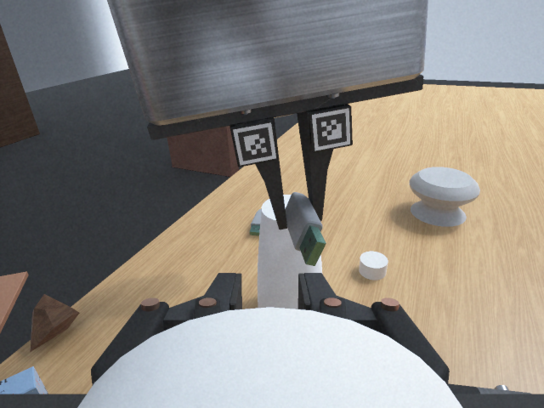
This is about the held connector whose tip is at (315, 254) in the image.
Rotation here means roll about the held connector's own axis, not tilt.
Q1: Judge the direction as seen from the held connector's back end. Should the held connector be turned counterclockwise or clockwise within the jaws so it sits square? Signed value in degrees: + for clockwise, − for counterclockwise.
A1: 28

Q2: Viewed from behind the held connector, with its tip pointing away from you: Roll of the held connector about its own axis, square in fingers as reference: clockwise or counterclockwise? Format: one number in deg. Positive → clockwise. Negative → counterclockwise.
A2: -28

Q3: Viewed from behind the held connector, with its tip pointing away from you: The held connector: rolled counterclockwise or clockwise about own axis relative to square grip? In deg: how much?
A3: counterclockwise, 28 degrees

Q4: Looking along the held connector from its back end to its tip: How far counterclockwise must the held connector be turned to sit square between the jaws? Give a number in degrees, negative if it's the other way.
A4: -28
